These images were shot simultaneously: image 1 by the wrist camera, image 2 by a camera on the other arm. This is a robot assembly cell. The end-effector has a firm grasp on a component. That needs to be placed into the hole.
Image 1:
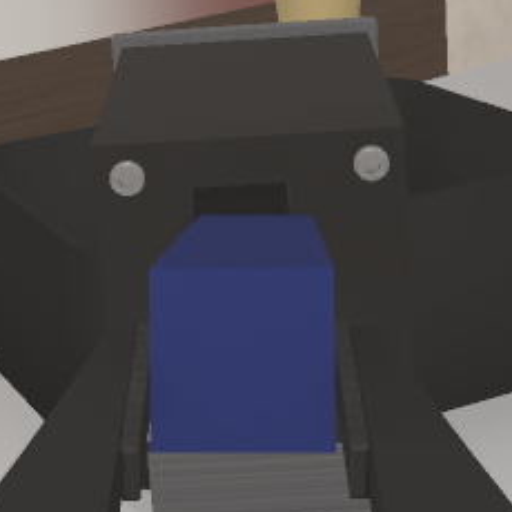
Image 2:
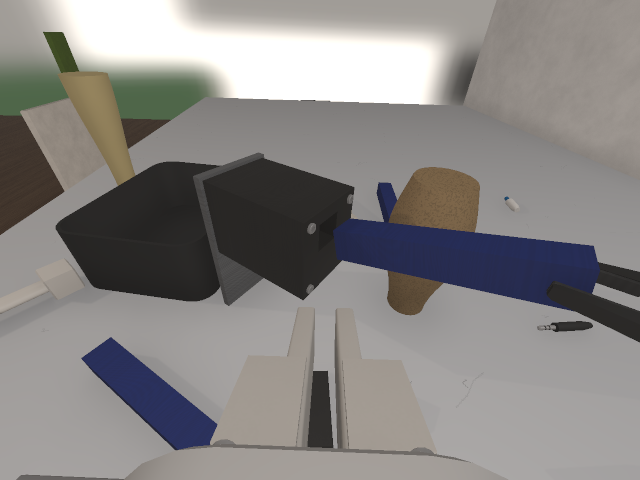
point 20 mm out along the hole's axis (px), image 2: (359,244)
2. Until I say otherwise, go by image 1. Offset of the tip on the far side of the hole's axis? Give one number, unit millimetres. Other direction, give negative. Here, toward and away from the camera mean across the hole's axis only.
2
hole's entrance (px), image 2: (327,231)
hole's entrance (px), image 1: (238,238)
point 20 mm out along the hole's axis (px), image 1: (238,282)
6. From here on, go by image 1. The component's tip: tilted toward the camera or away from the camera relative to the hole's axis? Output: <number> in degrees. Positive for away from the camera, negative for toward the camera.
15.2
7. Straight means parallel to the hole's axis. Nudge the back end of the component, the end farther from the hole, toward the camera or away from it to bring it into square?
Away from it
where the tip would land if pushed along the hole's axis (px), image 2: (330,232)
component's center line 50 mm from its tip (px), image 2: (437,253)
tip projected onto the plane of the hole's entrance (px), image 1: (255,251)
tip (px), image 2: (343,238)
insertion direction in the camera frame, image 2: [-0.83, -0.36, 0.43]
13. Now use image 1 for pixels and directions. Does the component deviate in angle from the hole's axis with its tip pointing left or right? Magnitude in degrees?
right, 1.2°
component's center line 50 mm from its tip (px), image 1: (250,304)
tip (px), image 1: (256,270)
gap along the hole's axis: 9 mm
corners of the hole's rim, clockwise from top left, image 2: (319,225), (337,211), (335,237), (318,252)
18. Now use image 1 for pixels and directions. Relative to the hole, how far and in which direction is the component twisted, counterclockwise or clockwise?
It's twisted 3.0° clockwise.
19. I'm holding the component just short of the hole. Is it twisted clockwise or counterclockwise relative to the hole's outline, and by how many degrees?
Clockwise, 3.0 degrees.
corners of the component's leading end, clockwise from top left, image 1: (199,215), (311,214), (312,326), (201,326)
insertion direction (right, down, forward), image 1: [0.02, -0.26, 0.96]
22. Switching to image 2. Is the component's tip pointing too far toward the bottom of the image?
Yes
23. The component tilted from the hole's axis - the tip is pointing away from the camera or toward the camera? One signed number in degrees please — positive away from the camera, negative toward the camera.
10.1
